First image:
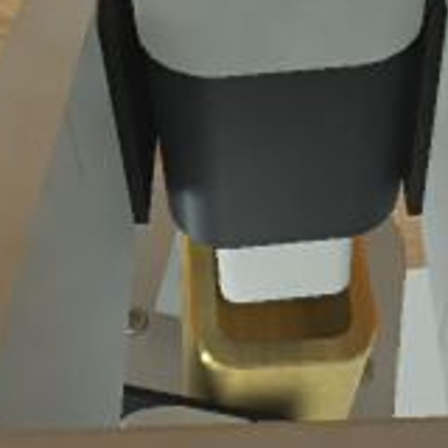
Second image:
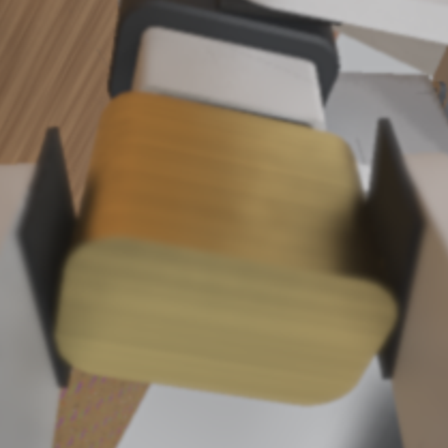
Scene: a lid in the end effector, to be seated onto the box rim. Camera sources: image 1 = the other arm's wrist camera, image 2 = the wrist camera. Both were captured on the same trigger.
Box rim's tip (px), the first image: [274, 192]
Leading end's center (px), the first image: [275, 229]
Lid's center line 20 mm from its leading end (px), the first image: [259, 325]
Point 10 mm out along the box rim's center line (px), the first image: [275, 252]
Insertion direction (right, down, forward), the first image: [-0.01, -0.72, -0.69]
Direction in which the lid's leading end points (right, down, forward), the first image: [0.10, -0.70, -0.71]
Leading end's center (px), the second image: [220, 177]
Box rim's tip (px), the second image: [224, 140]
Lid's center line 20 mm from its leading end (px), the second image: [223, 297]
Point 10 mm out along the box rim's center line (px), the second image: [227, 196]
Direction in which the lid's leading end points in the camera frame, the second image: [-0.01, -0.67, 0.74]
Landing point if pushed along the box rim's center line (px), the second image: [219, 140]
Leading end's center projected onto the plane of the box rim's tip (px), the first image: [274, 187]

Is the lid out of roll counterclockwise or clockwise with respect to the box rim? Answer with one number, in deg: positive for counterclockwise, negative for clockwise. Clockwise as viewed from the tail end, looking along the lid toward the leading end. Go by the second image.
0.0

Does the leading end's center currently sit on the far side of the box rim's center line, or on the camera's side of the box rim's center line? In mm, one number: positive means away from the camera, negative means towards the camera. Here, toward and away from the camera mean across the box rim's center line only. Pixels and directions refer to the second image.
-0.1

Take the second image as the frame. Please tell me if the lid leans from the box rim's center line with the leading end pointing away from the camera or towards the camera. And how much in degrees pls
Away, 6.4 deg

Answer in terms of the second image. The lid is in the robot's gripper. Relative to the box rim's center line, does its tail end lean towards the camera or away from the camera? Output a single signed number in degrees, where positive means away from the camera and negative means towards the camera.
-6.4

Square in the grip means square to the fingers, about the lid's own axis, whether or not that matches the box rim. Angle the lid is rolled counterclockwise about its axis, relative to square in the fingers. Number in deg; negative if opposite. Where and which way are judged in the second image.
-15.6
